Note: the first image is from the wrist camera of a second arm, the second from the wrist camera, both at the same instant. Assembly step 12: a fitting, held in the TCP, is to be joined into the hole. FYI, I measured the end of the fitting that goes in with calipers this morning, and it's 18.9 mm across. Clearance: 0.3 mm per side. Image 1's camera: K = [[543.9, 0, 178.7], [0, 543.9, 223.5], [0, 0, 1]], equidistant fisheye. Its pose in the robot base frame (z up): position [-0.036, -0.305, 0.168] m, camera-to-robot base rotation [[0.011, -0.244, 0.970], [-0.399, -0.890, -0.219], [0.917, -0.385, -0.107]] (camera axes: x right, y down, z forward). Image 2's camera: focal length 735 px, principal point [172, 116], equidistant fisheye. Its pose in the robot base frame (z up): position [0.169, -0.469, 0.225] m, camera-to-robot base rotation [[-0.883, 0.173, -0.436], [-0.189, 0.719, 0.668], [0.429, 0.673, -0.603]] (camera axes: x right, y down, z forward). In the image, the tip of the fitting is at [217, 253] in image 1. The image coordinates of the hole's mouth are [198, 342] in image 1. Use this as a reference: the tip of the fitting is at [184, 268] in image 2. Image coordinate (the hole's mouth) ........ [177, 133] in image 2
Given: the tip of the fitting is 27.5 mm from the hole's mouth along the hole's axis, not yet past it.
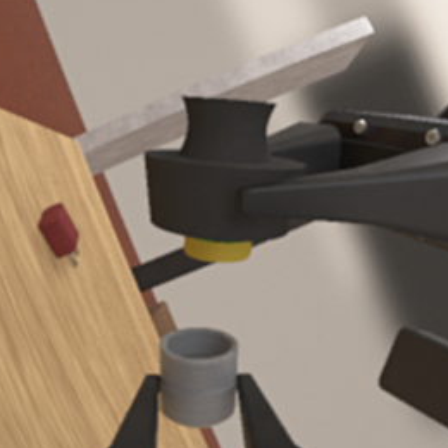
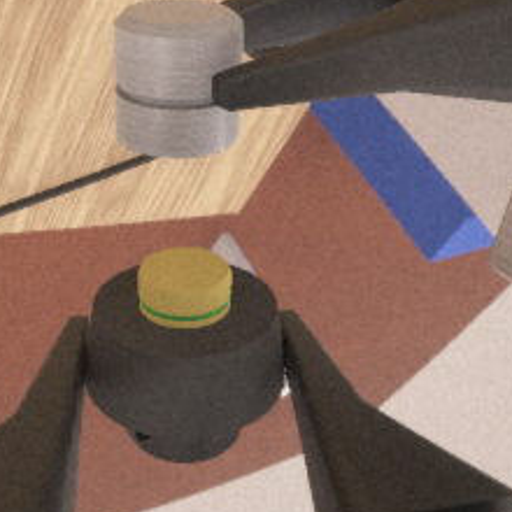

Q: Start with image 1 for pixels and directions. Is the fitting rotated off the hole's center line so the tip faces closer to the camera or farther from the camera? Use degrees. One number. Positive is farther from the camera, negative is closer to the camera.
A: -1
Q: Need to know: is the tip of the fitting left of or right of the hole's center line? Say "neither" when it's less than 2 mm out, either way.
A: right
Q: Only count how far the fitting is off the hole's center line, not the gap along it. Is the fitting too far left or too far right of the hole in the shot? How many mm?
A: Right, 4.7 mm
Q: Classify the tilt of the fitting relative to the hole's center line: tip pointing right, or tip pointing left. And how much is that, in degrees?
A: left, 4°
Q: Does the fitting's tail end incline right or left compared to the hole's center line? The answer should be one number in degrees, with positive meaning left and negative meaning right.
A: -4
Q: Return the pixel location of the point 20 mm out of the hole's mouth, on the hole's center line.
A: [199, 279]
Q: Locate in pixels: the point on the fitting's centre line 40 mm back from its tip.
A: [228, 108]
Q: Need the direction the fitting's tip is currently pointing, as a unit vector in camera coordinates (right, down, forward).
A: [-0.07, 0.97, 0.22]
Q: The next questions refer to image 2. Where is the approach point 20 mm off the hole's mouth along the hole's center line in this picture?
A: [175, 225]
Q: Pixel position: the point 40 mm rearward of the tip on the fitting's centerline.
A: [184, 417]
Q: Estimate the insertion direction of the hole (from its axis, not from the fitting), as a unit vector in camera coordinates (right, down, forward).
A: [0.01, -0.93, -0.37]
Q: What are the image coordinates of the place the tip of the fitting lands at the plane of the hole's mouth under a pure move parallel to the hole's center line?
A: [187, 143]
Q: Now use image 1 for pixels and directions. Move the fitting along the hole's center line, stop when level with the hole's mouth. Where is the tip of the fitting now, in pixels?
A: [215, 342]
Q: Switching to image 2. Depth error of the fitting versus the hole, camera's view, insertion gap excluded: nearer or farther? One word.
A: nearer
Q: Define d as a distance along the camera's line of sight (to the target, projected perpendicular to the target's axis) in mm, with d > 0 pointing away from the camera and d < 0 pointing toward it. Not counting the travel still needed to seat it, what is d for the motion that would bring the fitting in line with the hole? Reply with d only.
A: 4.3
